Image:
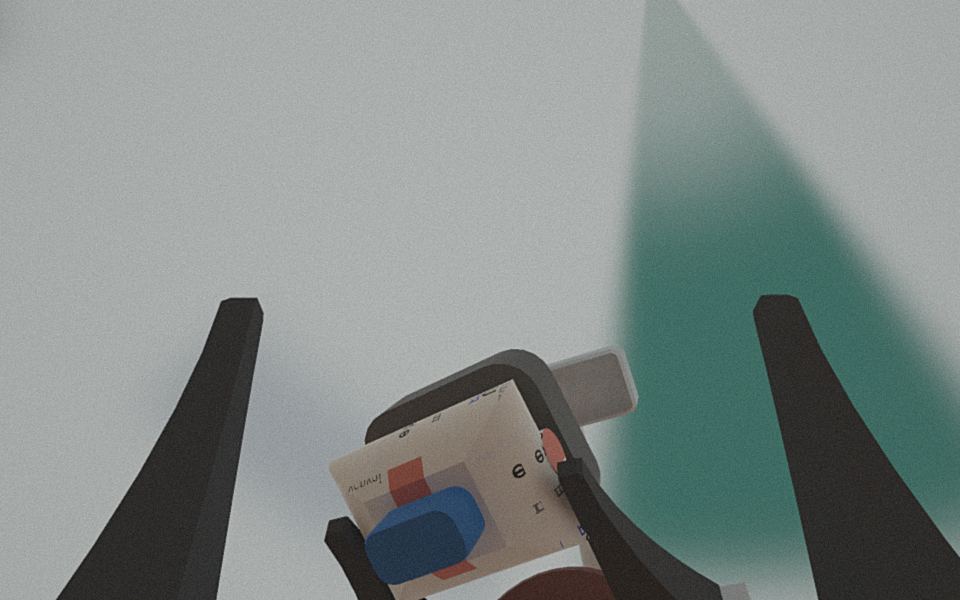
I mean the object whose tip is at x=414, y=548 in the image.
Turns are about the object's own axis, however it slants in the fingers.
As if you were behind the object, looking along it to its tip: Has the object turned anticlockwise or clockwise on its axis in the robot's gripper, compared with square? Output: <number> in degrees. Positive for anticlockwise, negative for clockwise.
-8.6

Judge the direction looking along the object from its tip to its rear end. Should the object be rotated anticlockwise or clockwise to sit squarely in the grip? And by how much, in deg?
clockwise, 8.6°
